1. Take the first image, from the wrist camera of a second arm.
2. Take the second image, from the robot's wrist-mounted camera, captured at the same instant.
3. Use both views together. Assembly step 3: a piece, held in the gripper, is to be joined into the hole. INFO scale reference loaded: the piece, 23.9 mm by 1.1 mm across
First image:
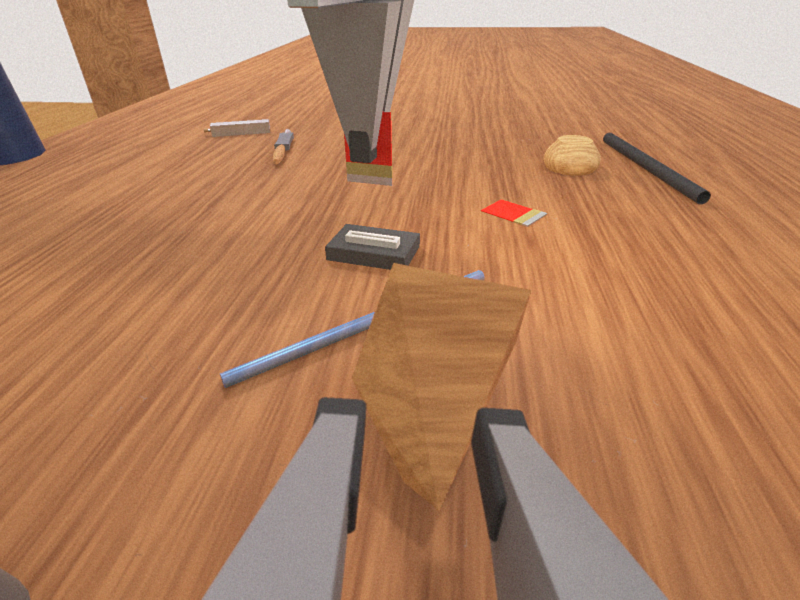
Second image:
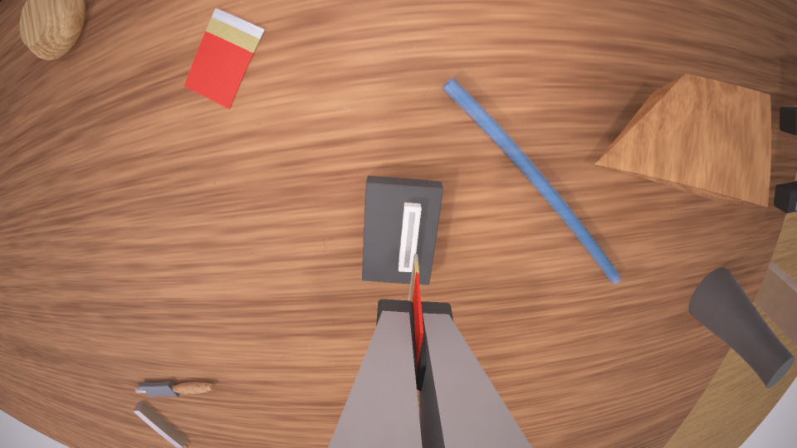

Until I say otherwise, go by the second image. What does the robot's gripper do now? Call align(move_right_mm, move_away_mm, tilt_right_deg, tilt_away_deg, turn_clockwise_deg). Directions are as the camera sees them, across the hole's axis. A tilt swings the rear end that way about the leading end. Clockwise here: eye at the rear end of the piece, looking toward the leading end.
align(0.0, 0.0, 0, 0, 0)
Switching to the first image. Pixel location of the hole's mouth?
(372, 235)
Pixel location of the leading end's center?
(369, 183)
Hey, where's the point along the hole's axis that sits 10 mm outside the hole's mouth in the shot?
(371, 218)
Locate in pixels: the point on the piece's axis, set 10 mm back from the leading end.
(368, 163)
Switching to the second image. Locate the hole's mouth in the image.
(409, 241)
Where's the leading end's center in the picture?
(411, 285)
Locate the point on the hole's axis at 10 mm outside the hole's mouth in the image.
(410, 254)
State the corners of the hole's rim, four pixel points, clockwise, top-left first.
(409, 212), (415, 212), (409, 268), (403, 267)
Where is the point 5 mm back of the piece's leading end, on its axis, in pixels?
(412, 295)
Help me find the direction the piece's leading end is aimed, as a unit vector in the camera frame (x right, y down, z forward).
[0.00, -0.44, 0.90]
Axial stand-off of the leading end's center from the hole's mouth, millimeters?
29 mm
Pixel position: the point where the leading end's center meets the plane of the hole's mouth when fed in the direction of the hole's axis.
(409, 241)
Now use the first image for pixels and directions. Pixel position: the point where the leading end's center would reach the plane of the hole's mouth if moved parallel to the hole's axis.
(372, 235)
